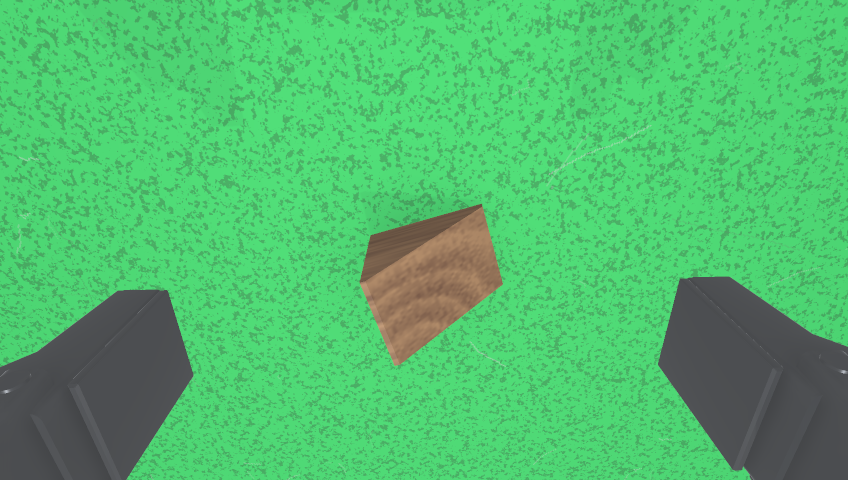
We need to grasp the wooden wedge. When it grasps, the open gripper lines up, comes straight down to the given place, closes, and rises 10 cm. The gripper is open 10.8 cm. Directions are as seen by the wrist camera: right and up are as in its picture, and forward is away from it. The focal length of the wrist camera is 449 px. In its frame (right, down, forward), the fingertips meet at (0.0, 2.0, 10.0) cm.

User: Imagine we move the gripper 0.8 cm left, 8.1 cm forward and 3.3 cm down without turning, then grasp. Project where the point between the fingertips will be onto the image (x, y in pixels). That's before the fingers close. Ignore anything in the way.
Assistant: (404, 371)

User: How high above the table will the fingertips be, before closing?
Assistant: 2.3 cm

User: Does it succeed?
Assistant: No
